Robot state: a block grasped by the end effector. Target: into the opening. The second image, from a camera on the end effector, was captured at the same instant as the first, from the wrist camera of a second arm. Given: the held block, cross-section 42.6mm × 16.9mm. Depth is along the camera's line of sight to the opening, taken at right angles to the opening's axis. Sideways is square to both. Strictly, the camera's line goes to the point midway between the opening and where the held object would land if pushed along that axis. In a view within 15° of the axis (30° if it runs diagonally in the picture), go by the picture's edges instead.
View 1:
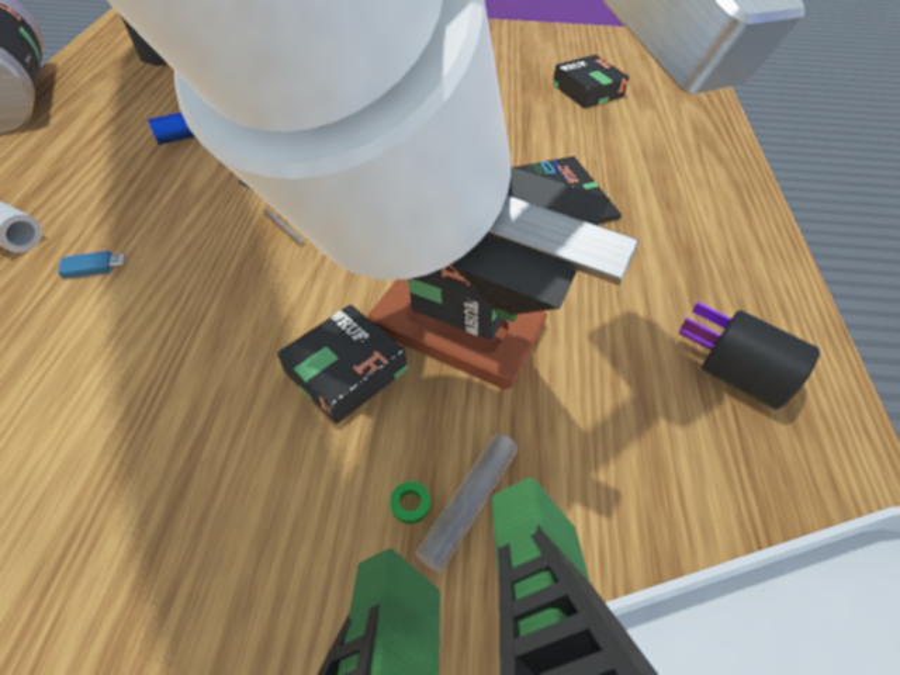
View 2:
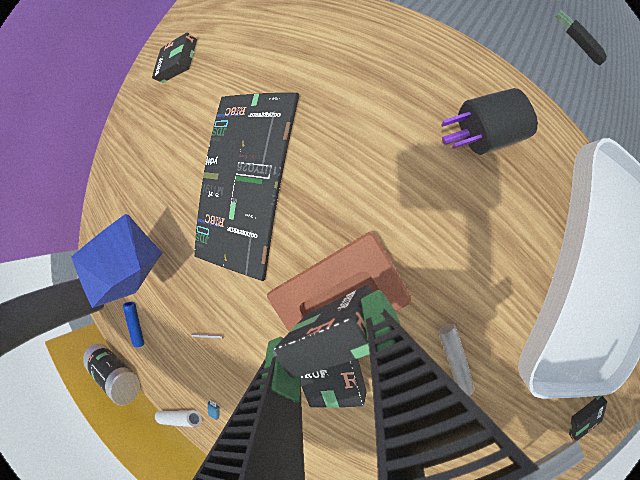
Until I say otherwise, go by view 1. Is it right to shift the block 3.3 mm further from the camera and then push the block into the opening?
No. Swing the block's back end 3° to the right, pivoting on its leading end. Then make that move, and guide it straight in.

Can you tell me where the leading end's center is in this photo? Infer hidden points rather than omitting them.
(458,313)

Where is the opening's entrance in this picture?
(457,320)

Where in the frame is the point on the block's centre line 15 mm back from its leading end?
(457,291)

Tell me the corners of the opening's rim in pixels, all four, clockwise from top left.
(424,287), (512,322), (492,356), (401,317)

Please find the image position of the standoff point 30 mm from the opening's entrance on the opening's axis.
(459,276)

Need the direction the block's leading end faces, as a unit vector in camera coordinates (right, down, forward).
[0.03, 0.64, 0.77]

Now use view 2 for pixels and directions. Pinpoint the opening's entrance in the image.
(339,305)

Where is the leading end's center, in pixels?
(341,313)

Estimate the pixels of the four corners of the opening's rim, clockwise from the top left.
(296,305), (366,267), (386,302), (316,336)

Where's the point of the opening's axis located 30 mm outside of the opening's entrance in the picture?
(326,328)

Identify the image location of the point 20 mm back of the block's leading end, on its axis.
(331,331)

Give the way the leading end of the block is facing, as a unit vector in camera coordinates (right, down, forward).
[0.32, -0.14, 0.94]

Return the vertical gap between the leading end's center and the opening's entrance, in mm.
8.6

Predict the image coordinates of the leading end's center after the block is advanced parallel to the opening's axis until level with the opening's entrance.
(344,307)

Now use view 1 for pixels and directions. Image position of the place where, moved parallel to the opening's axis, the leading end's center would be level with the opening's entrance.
(457,325)
